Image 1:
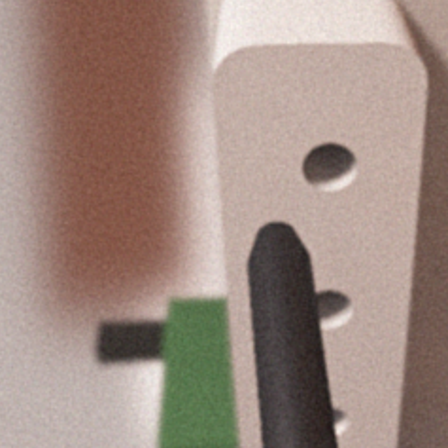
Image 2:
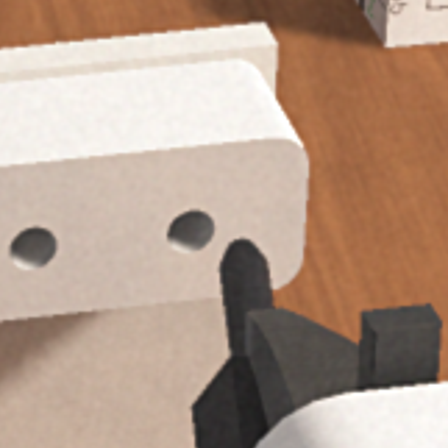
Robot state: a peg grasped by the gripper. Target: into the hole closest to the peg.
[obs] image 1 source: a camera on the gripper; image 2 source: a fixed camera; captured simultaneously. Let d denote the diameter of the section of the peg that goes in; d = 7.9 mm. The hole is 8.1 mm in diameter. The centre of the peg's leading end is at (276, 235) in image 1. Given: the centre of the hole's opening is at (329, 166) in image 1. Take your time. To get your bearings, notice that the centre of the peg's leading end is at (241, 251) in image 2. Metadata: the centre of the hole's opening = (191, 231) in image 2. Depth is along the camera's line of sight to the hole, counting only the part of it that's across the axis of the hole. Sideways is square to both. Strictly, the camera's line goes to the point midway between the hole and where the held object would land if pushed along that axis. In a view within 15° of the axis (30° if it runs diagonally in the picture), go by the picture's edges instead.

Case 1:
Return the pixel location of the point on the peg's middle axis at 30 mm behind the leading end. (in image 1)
(299, 442)

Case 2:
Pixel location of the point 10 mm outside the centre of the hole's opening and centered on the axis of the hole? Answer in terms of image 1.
(334, 203)

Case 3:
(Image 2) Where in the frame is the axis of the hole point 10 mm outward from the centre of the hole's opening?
(206, 261)

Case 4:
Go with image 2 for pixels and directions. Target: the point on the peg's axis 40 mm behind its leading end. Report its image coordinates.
(262, 399)

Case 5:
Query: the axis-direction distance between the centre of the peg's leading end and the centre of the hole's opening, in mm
20.8 mm

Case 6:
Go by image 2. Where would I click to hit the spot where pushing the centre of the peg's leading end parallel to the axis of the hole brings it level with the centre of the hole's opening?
(207, 187)

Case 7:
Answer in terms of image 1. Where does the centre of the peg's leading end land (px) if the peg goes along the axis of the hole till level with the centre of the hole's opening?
(273, 153)

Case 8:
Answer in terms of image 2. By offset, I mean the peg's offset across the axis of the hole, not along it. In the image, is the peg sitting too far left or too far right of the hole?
Right

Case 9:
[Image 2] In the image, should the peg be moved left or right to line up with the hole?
Left

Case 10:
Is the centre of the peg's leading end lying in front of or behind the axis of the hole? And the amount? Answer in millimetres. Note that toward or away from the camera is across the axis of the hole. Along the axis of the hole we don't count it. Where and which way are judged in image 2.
in front, 6.2 mm

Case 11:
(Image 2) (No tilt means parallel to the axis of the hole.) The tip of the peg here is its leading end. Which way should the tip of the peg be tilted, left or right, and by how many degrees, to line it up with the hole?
Left, 11 degrees

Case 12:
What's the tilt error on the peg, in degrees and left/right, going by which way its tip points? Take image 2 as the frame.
11° right

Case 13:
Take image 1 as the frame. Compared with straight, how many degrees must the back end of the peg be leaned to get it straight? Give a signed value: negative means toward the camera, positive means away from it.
-11°

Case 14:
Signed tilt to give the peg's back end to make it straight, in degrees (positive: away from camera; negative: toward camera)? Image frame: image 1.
-11°
